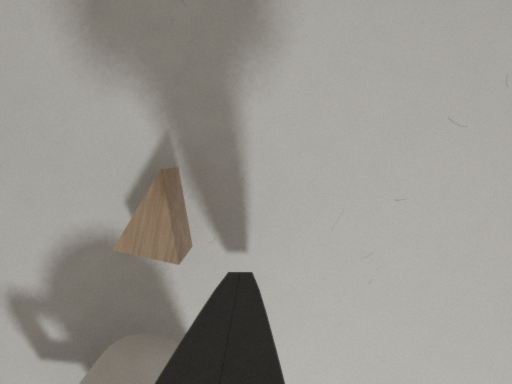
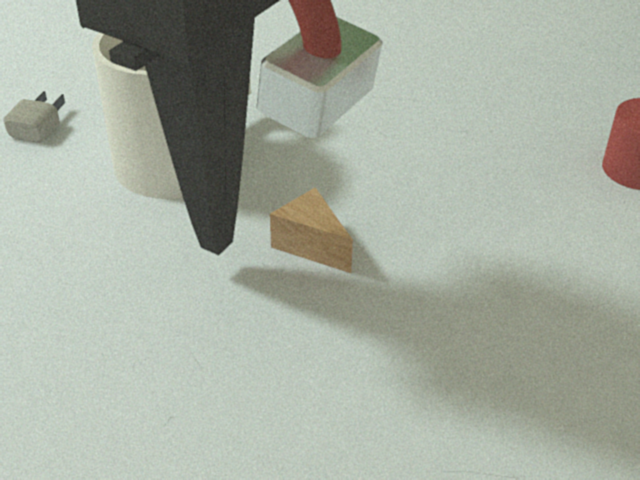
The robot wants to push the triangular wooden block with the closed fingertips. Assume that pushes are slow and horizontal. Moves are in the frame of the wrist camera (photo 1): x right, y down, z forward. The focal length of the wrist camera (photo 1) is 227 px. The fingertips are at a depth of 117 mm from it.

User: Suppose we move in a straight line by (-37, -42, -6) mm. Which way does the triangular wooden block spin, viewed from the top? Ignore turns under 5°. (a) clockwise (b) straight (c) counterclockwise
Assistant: c

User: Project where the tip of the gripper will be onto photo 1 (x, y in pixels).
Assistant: (164, 200)

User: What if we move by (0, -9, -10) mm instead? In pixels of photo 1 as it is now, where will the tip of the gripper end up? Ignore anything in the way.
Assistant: (239, 269)

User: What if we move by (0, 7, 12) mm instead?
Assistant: (242, 285)

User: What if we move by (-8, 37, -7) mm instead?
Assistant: (224, 362)

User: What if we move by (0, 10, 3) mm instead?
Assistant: (241, 297)

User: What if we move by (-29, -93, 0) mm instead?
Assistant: (184, 100)
